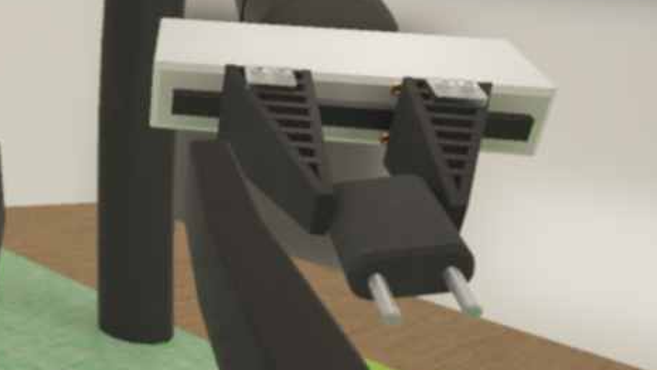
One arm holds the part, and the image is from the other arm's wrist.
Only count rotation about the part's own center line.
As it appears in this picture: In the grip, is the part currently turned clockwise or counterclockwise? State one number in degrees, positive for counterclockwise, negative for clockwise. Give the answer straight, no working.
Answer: +12
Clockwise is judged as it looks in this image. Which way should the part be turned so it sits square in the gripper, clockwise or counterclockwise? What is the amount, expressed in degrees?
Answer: clockwise, 12°
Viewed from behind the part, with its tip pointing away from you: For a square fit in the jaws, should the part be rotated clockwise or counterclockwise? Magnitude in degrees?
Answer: counterclockwise, 12°
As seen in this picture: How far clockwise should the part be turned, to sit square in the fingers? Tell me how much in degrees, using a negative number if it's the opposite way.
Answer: +12
